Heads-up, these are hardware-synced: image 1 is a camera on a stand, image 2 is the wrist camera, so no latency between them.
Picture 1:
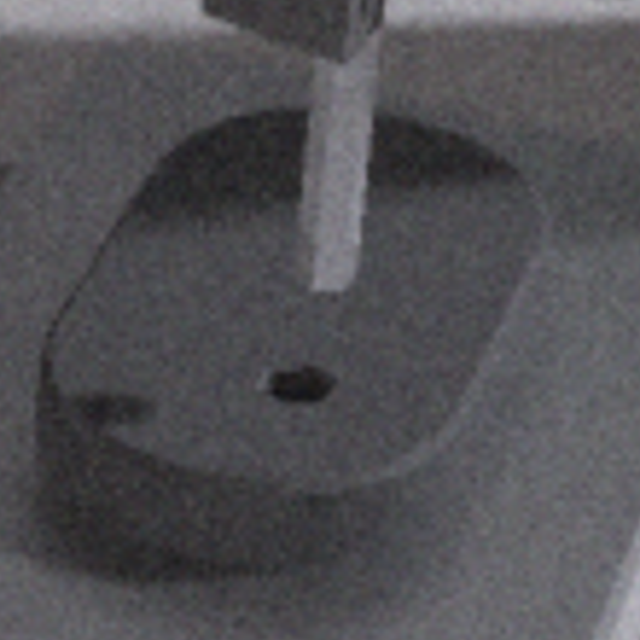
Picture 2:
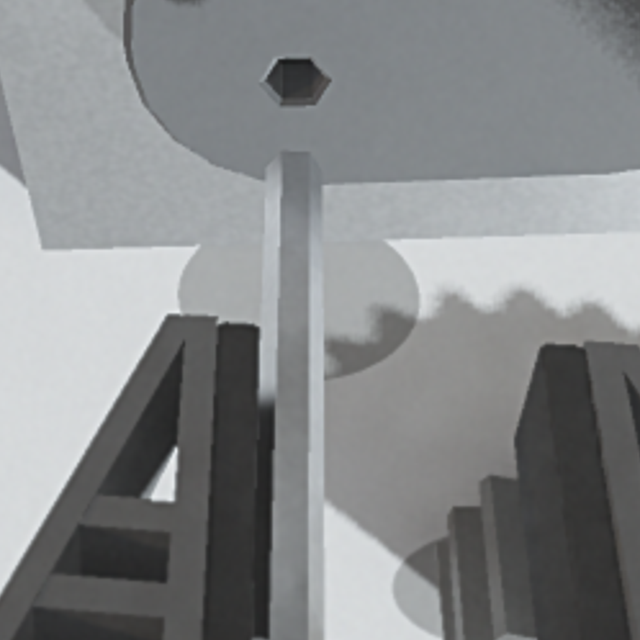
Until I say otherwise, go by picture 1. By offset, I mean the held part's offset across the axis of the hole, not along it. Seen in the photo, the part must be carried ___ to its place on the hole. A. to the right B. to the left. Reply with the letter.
B

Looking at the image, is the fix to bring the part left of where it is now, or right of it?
The fix is to bring it left.

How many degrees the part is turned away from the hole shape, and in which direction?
8° clockwise

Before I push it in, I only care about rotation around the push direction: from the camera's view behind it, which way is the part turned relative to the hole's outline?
Clockwise

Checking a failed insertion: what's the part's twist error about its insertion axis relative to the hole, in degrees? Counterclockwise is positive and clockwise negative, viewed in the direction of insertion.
-8°
